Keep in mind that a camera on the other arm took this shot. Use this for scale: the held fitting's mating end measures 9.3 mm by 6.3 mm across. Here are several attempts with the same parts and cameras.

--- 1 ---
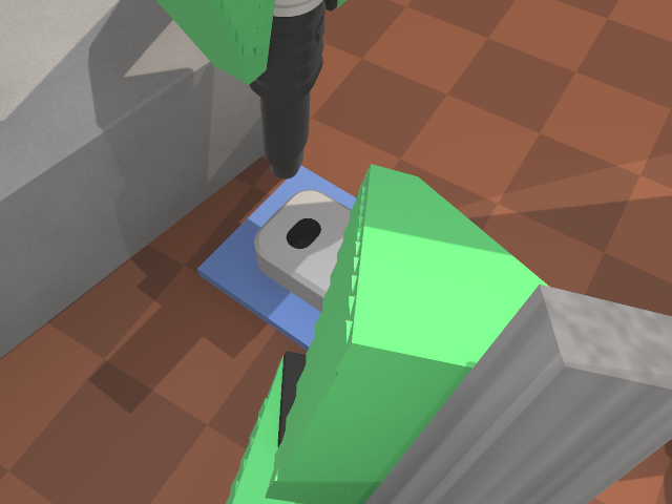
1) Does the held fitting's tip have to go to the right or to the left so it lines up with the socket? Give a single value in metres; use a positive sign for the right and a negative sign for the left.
0.0028

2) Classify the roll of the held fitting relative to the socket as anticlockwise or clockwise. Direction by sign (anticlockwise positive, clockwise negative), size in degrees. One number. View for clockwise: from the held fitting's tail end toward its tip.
19

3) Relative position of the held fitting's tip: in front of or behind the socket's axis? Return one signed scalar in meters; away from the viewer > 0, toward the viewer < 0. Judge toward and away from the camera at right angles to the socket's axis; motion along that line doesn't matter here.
0.0023

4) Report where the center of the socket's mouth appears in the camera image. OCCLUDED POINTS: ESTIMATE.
(303, 233)

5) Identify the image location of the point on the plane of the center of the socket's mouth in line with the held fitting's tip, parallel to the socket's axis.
(292, 226)

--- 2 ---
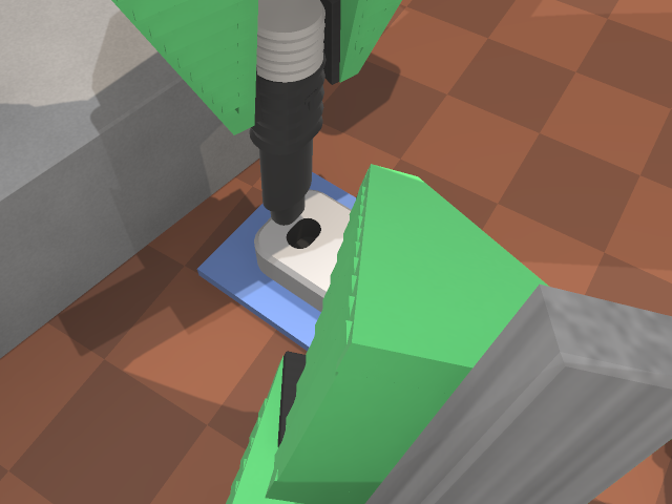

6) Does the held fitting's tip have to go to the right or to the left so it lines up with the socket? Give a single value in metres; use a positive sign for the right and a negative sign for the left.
0.0035

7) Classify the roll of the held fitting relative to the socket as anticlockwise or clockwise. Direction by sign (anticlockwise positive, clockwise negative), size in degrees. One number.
1

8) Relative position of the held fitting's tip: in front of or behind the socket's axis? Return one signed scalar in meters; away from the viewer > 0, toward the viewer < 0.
0.0014

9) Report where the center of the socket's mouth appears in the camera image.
(303, 233)

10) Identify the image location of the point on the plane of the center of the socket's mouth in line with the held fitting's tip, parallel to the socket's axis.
(289, 229)

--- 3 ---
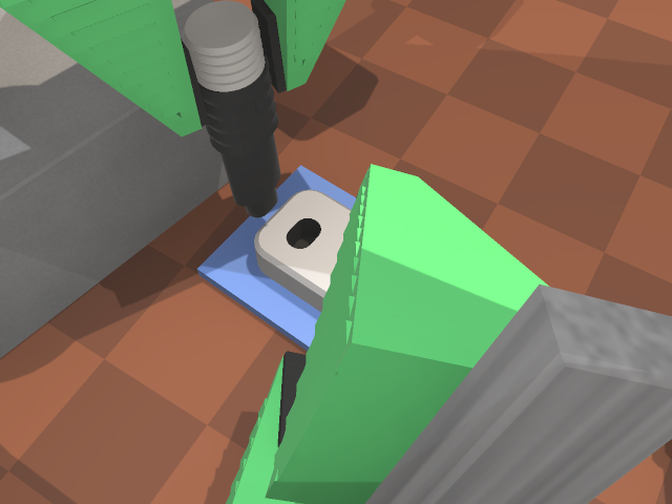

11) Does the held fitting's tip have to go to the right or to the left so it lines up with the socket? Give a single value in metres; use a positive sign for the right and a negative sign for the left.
0.0097

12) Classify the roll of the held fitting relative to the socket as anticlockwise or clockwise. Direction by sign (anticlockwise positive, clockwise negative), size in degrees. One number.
-1

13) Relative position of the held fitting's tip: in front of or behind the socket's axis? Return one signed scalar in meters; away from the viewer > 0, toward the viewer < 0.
0.0099

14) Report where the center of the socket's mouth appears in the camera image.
(303, 233)

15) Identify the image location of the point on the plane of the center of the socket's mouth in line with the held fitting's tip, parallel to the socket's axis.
(262, 205)
